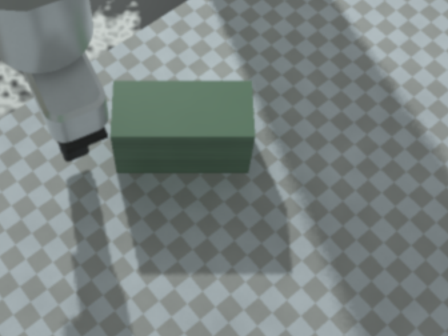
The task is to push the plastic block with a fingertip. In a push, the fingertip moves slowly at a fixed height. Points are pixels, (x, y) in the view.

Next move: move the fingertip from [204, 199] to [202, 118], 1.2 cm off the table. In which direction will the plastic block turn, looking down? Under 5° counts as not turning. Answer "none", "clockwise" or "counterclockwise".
counterclockwise
